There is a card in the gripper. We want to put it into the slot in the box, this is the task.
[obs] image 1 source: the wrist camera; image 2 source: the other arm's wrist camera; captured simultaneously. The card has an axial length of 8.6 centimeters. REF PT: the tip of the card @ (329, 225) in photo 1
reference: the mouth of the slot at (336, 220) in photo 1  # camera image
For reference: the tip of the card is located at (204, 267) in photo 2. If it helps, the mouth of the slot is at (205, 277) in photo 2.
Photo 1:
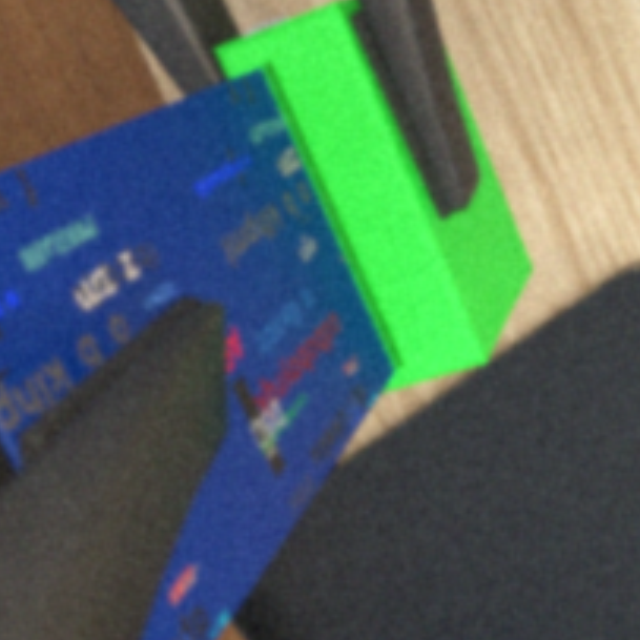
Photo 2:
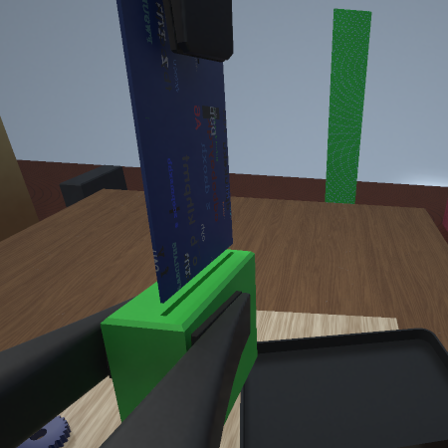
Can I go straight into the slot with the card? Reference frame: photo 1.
Yes. It's lined up and straight, so push it straight in.
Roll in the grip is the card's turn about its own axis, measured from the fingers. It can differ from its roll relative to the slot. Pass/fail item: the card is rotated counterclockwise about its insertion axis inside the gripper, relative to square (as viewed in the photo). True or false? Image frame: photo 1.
True
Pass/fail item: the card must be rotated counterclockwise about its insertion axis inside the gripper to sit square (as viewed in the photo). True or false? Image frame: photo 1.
False
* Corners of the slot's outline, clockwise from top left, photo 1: (263, 67), (273, 63), (404, 362), (395, 365)
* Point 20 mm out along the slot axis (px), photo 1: (292, 257)
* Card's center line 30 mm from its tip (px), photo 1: (258, 286)
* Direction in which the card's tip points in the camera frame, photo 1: [0.12, -0.31, 0.94]
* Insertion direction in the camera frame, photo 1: [0.13, -0.32, 0.94]
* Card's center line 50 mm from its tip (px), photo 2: (188, 95)
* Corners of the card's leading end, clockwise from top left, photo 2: (163, 301), (229, 245), (231, 245), (166, 301)
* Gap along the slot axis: 3 mm
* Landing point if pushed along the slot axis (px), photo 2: (205, 277)
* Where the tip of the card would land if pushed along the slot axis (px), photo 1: (335, 219)
